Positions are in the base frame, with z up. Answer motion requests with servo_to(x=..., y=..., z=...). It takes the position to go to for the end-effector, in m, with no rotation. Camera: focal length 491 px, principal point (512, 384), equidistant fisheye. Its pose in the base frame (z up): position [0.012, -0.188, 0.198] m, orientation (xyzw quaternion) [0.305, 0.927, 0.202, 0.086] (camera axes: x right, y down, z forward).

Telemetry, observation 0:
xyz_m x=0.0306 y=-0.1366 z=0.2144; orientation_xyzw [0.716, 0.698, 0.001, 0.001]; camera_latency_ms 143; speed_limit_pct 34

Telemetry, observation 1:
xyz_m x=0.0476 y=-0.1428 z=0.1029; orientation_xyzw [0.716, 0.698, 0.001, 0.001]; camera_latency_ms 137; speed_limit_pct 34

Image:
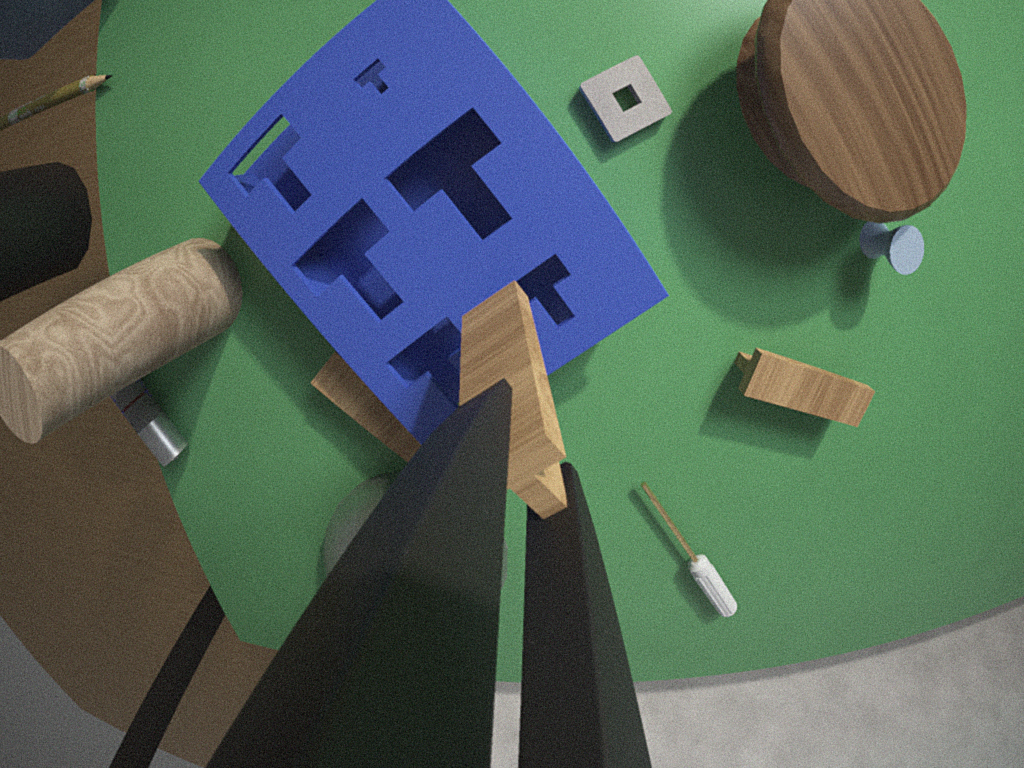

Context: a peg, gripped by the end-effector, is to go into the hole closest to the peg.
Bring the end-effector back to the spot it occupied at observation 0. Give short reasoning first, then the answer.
Now at x=0.0476 y=-0.1428 z=0.1029
Move by x=-0.0170 y=0.0062 z=0.1115
x: 0.0476 - 0.0170 = 0.0306
y: -0.1428 + 0.0062 = -0.1366
z: 0.1029 + 0.1115 = 0.2144
Answer: servo_to(x=0.0306, y=-0.1366, z=0.2144)
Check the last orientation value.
[0.716, 0.698, 0.001, 0.001]
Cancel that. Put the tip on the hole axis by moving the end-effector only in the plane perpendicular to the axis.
servo_to(x=0.0343, y=-0.1383, z=0.1029)
